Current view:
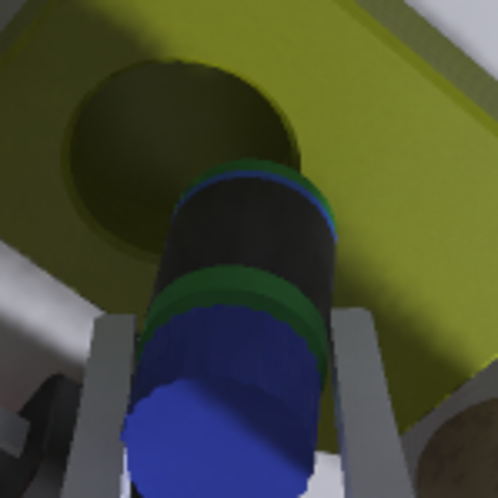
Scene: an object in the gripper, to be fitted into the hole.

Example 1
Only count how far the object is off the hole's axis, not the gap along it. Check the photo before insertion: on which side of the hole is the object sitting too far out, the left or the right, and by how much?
The right, 9.7 mm
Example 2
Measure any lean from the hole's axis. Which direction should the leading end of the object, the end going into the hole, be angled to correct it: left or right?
left
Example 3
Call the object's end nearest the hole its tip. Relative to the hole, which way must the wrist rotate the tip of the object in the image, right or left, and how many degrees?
Left, 4.0 degrees
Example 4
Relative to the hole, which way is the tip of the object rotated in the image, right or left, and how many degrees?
Right, 4.0 degrees
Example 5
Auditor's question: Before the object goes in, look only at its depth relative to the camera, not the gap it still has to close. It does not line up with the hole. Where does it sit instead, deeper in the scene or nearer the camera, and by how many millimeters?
Deeper in the scene, 5.8 mm
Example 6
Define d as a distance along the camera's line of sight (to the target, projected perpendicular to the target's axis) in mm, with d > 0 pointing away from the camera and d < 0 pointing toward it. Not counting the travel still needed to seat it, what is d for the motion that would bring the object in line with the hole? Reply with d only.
-5.8
